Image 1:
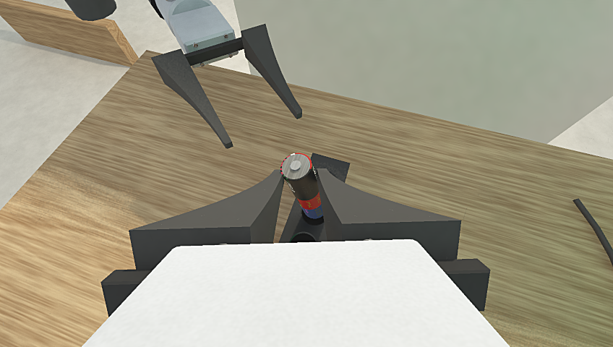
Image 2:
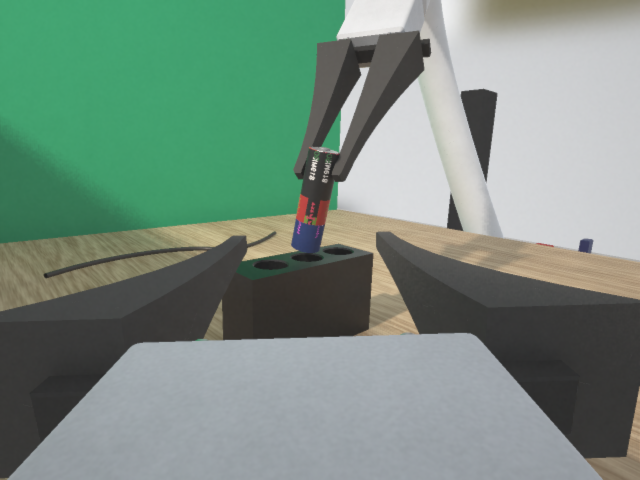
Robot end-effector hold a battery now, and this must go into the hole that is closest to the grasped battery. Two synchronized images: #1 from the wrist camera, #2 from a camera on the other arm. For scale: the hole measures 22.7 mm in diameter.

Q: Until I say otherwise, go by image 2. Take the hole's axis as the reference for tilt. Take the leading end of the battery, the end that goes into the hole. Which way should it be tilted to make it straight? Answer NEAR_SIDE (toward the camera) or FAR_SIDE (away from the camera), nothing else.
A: NEAR_SIDE

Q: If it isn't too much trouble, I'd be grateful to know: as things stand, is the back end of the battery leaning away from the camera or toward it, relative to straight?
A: Toward

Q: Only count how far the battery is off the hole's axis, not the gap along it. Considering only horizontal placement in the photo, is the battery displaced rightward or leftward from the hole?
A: It's displaced leftward.

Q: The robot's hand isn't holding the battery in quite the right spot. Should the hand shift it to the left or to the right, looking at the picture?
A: It should shift it to the right.

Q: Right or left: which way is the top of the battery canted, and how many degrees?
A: Right, 9.3 degrees
